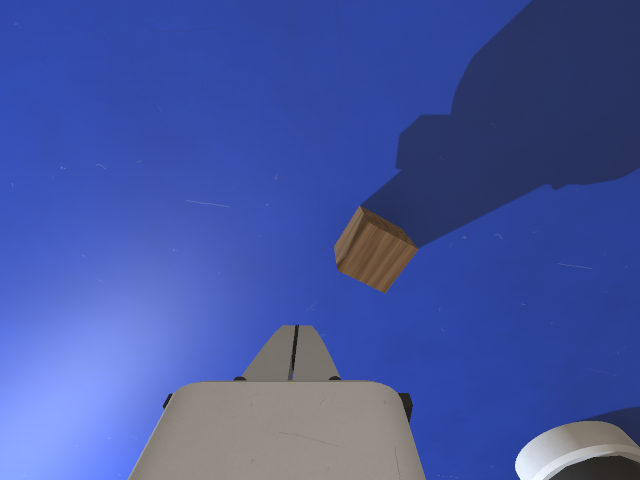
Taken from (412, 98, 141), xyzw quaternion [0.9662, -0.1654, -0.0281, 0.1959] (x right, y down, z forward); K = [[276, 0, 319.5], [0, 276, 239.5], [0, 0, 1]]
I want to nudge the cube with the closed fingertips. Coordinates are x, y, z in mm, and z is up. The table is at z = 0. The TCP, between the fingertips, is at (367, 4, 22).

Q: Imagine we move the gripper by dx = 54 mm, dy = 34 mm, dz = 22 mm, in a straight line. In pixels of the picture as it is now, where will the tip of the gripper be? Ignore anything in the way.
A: (388, 268)

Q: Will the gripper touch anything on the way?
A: No.
